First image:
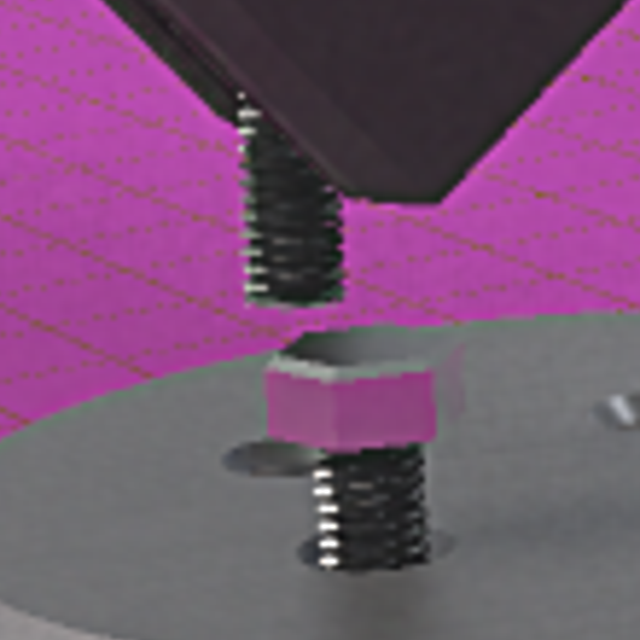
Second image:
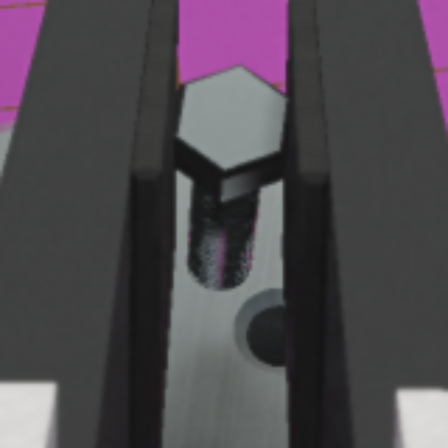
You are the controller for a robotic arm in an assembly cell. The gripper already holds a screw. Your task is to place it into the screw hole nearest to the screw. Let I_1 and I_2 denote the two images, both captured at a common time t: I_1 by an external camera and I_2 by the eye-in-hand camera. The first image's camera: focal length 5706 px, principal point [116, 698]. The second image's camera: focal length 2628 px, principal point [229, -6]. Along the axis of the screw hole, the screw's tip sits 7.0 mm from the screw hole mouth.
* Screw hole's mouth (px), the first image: [296, 455]
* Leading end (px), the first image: [295, 300]
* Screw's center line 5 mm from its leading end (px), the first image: [291, 167]
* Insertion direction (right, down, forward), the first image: [0.08, 0.95, 0.30]
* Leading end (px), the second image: [219, 262]
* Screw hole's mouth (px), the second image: [280, 330]
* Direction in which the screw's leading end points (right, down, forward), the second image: [-0.04, 0.51, 0.86]
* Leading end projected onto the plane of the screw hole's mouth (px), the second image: [218, 316]
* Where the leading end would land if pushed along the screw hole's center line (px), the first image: [308, 482]
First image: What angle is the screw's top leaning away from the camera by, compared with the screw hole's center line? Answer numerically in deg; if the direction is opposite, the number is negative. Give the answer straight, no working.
2.8
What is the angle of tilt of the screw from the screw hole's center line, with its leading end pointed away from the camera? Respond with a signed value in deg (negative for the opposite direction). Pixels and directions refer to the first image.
-2.8
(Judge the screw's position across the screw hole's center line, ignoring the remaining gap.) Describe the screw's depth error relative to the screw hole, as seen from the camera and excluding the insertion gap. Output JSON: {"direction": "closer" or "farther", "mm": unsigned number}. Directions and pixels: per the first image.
{"direction": "closer", "mm": 4}
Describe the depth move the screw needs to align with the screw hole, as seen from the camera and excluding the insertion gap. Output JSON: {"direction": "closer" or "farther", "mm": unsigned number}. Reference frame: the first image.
{"direction": "farther", "mm": 4}
